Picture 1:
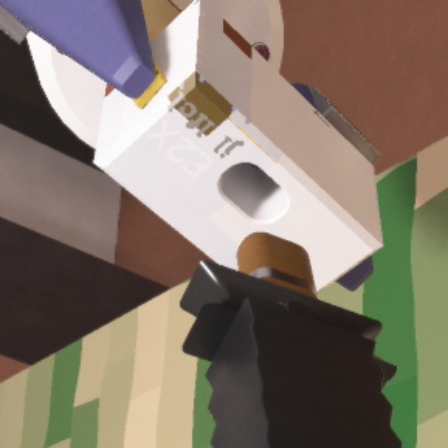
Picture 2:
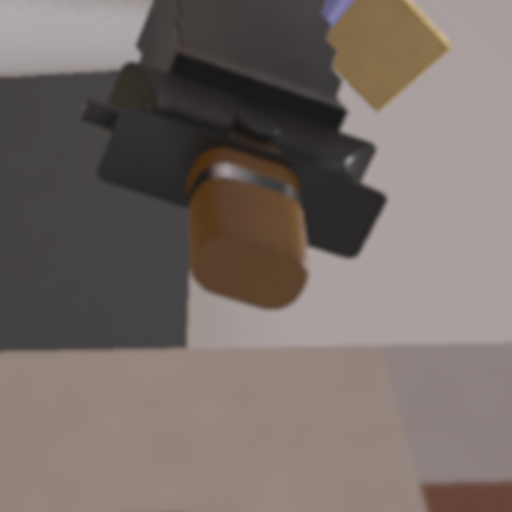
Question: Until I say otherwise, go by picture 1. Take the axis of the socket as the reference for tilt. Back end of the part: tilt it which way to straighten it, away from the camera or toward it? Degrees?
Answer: Away from the camera, 5.6°
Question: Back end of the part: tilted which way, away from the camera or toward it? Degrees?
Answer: Toward the camera, 5.6°
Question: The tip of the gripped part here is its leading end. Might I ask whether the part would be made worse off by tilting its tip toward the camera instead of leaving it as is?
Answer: No
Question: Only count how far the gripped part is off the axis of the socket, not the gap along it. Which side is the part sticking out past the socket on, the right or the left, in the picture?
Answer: right
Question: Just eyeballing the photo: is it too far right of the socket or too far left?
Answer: It's too far right.
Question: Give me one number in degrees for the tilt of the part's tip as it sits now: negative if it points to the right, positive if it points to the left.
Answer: +4.6°
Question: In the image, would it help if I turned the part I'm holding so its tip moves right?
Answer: Yes
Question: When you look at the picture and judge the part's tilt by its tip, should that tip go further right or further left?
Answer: The tip should go further right.
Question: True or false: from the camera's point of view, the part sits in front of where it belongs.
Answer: True
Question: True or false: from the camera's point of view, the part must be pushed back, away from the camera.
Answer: True
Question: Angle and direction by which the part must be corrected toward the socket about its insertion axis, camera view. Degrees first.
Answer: 21.1° clockwise
